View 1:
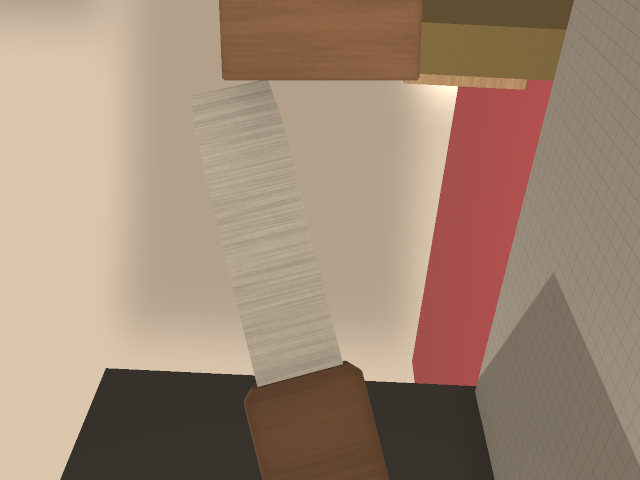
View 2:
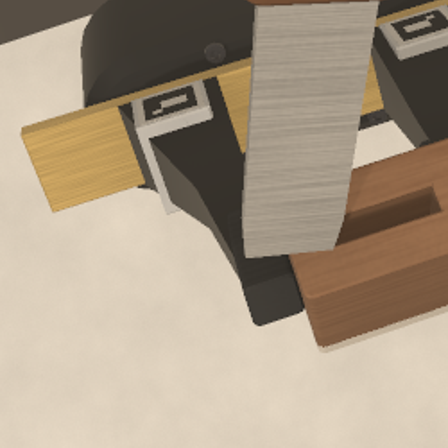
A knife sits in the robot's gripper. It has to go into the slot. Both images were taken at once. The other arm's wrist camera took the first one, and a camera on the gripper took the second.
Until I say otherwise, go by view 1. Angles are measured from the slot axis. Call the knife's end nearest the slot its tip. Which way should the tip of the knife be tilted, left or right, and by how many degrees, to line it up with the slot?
Right, 12.8 degrees
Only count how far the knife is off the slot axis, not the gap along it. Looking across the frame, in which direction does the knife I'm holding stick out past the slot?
To the left.
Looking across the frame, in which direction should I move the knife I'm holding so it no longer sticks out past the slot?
To the right.
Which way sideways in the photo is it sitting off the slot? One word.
left
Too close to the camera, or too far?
Too far.
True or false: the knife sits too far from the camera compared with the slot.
True
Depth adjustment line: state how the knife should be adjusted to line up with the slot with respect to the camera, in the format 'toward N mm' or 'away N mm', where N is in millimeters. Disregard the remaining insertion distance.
toward 2.6 mm
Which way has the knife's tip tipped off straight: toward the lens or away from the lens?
Away from the lens, by 18.0°.
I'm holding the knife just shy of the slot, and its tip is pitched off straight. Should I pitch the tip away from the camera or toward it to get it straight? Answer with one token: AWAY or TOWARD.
TOWARD
